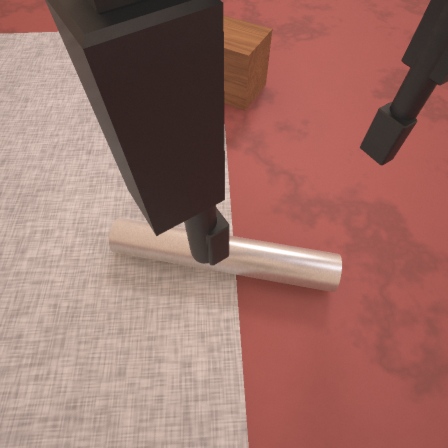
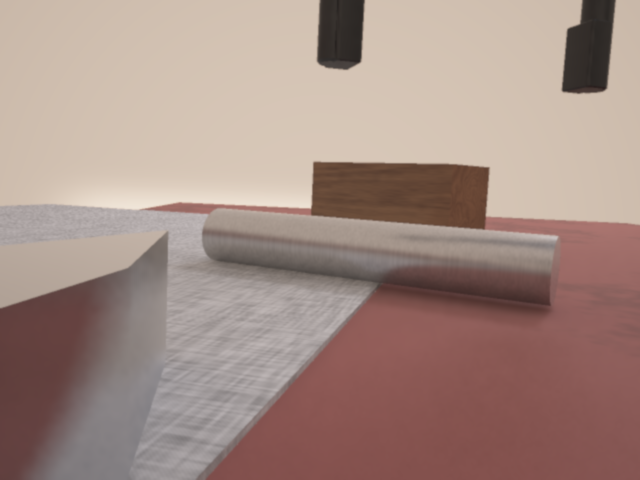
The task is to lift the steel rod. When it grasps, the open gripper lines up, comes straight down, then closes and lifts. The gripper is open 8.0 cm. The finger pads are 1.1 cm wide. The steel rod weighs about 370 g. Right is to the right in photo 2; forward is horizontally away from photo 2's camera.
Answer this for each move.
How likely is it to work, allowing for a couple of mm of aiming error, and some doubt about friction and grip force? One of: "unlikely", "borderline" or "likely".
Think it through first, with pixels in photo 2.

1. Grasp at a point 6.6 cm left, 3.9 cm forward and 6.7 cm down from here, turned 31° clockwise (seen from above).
Open fingertips: (181, 247) and (367, 263)
Their height above the table: 0.4 cm
Way in: a finger hits the steel rod at (368, 233).
Answer: unlikely
